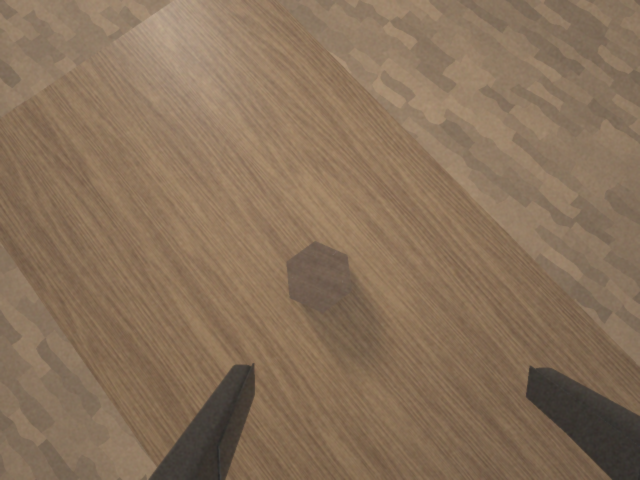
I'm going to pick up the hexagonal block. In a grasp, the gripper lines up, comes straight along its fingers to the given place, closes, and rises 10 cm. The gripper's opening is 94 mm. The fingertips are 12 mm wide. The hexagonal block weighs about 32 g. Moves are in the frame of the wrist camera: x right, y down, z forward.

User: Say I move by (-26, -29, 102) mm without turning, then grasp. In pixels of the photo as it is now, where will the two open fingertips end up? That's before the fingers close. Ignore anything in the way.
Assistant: (256, 265) and (379, 266)

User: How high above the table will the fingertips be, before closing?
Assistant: 17 mm

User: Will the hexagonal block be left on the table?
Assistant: No
